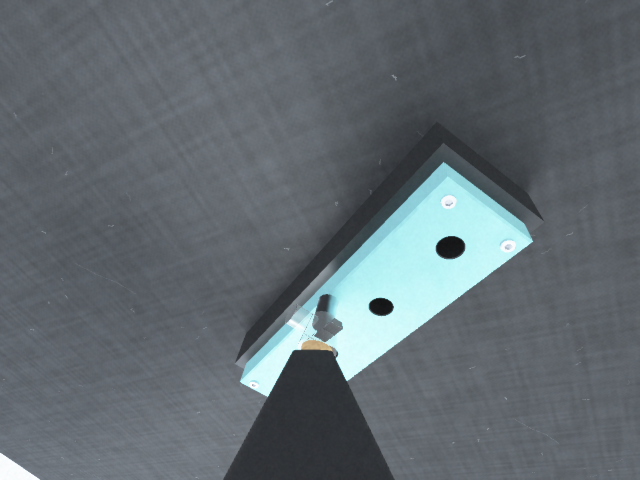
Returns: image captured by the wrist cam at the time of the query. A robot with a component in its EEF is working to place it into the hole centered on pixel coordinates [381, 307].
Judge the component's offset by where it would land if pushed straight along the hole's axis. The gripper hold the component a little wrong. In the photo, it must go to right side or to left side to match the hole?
Right side

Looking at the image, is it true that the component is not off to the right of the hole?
Yes

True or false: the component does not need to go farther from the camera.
False

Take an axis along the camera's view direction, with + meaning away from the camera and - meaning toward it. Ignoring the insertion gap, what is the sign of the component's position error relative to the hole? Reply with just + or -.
-

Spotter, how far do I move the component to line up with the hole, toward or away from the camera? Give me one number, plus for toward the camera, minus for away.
-1.2 mm

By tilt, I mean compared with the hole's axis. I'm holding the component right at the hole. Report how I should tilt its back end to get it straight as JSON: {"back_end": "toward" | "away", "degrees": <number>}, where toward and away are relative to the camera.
{"back_end": "toward", "degrees": 6}

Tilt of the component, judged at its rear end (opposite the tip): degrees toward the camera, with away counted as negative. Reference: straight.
-6°

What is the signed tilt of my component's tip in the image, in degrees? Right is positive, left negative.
3°

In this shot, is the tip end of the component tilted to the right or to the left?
It's tilted to the right.
